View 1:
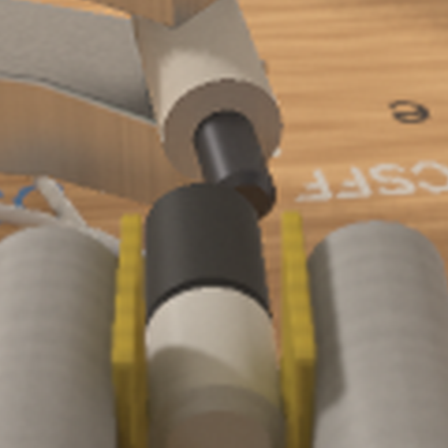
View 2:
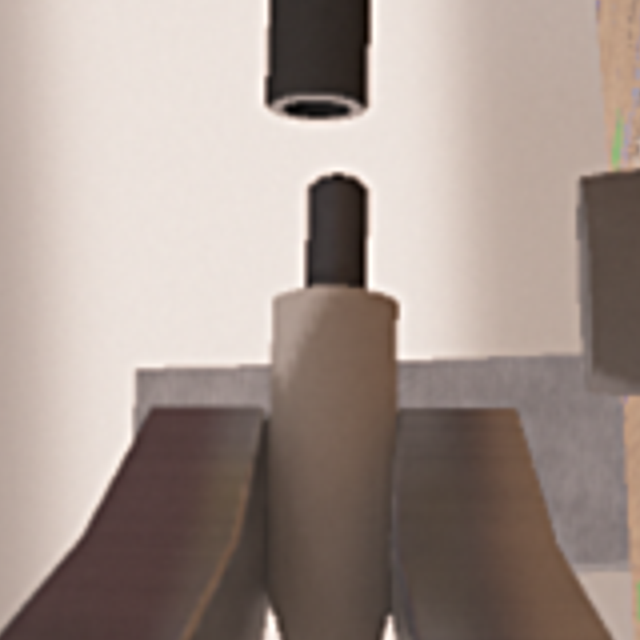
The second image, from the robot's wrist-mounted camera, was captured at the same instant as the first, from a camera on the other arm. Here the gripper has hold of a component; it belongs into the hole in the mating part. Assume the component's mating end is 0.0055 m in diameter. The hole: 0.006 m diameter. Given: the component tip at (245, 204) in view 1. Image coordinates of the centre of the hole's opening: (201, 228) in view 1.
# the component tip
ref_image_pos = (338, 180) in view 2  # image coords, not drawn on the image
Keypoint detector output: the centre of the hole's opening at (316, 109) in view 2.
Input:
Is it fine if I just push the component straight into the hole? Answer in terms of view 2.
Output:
No. Tilt the component's rear end 6° away from the camera, pivoting on its tip. Shift the component 2.0 mm left and 3.6 mm toward the camera. Then push it straight in.
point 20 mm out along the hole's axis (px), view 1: (191, 95)
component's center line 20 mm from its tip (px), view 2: (333, 407)
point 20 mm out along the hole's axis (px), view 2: (312, 343)
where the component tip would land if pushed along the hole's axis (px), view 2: (339, 121)
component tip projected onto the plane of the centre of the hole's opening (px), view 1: (250, 243)
